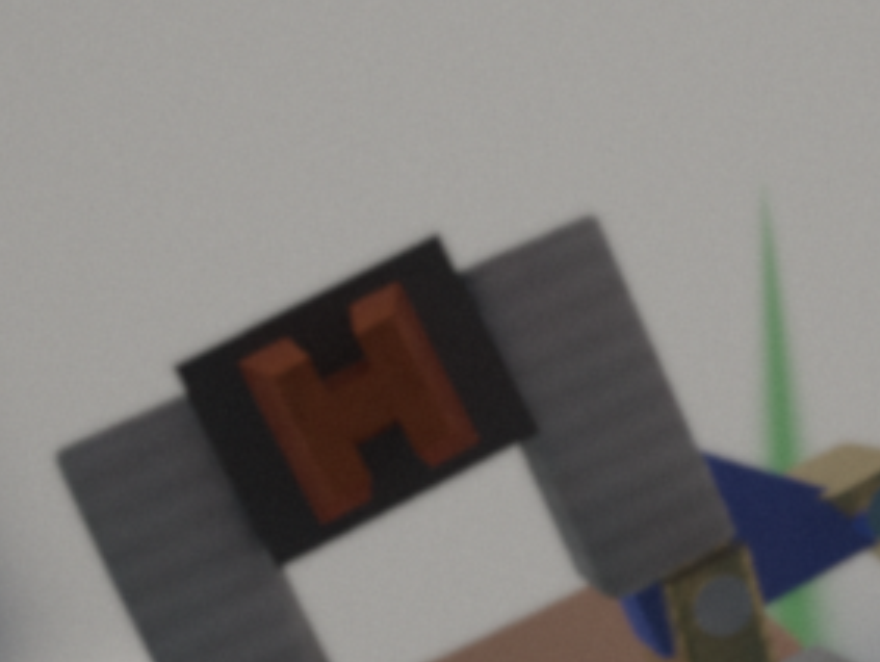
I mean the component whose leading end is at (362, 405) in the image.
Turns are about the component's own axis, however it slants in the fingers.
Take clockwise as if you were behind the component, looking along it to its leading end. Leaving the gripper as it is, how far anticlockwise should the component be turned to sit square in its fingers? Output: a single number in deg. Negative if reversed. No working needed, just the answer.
3

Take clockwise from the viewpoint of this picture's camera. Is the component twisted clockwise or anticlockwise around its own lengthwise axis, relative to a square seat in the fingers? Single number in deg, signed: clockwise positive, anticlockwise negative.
-3

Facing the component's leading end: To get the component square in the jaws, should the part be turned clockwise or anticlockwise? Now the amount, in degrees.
Clockwise, 3°
